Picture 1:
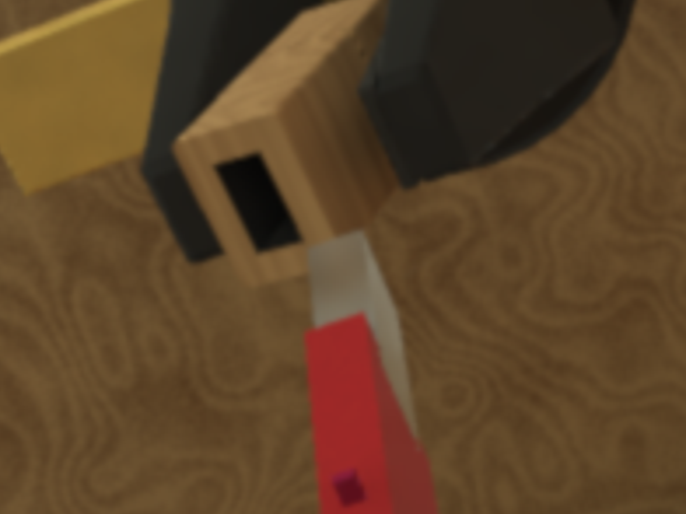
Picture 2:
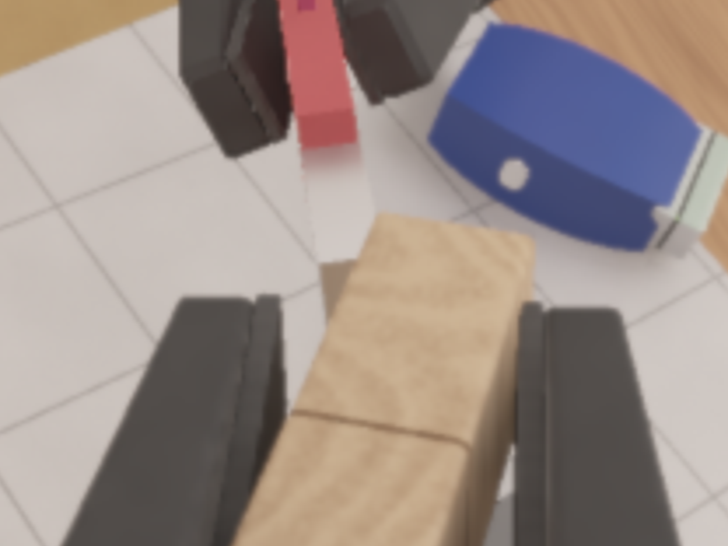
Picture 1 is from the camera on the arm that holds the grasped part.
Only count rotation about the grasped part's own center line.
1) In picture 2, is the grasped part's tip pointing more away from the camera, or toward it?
toward

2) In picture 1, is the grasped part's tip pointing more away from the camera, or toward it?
away

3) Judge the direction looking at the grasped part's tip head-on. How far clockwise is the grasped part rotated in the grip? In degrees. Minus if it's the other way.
19

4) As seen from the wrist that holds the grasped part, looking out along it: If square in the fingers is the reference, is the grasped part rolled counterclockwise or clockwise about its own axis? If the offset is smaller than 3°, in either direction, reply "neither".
counterclockwise
